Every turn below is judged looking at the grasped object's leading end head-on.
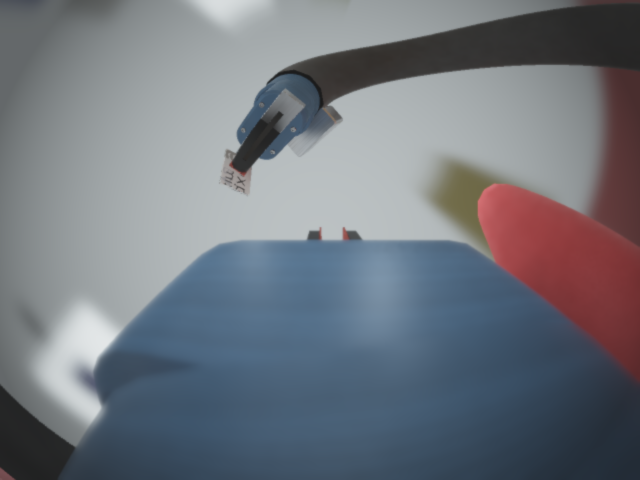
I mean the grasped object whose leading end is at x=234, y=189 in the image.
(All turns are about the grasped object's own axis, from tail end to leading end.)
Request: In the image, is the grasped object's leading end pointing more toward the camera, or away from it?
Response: toward

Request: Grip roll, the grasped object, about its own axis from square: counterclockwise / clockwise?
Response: clockwise

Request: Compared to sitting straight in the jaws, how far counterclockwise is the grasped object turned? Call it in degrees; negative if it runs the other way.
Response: -9
